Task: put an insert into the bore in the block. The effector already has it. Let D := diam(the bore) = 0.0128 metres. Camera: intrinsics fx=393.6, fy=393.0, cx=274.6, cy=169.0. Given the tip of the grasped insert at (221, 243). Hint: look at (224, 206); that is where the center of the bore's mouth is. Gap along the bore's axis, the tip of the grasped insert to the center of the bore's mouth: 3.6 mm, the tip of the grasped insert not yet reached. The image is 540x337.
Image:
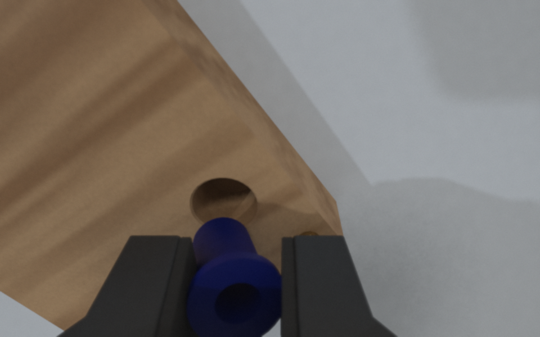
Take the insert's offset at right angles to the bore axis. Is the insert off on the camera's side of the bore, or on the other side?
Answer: the other side
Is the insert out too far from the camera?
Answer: Yes
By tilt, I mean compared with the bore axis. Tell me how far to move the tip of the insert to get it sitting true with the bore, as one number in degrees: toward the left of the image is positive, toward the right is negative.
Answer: -11°
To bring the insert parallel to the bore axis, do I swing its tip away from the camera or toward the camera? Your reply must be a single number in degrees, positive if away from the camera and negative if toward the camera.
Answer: -18
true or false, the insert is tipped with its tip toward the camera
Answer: false
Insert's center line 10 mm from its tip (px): (229, 270)
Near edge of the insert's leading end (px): (224, 217)
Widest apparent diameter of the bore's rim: 66 px
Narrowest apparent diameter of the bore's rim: 51 px
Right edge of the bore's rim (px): (257, 211)
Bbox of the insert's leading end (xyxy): [192, 217, 249, 268]
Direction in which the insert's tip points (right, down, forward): [-0.25, -0.28, 0.93]
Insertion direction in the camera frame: [0.00, -0.54, 0.84]
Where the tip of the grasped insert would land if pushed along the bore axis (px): (223, 231)
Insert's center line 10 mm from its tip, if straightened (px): (215, 283)
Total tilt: 21°
